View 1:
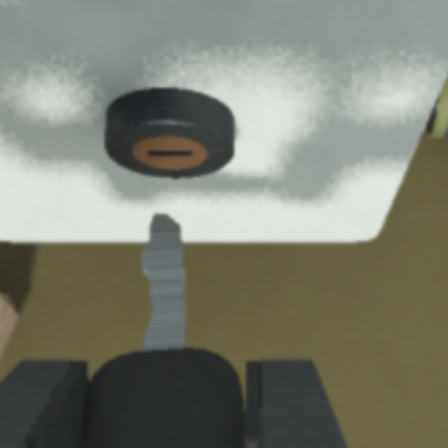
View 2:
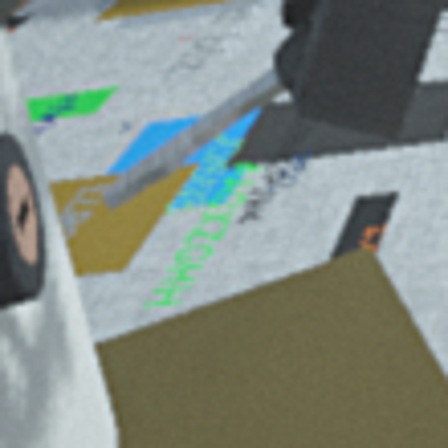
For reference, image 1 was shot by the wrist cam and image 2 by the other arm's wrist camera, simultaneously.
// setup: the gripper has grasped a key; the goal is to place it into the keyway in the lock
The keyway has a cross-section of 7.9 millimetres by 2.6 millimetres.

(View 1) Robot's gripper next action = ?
Tilt the key's rear end 21 degrees away from the camera, pivoting on its tip. Shift the key 1.5 mm right and 0.9 mm towards the camera. Then slide it straight in.
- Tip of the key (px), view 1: (160, 216)
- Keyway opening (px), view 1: (170, 153)
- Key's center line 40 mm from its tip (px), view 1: (164, 419)
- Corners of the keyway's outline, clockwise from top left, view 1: (146, 149), (192, 149), (193, 156), (148, 156)
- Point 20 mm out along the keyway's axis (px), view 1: (168, 262)
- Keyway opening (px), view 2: (23, 214)
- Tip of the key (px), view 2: (107, 201)
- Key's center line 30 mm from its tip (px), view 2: (290, 72)
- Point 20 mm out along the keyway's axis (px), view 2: (168, 175)
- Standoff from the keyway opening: 11.4 mm
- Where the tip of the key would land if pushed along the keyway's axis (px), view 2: (22, 224)
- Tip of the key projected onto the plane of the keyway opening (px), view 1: (161, 155)
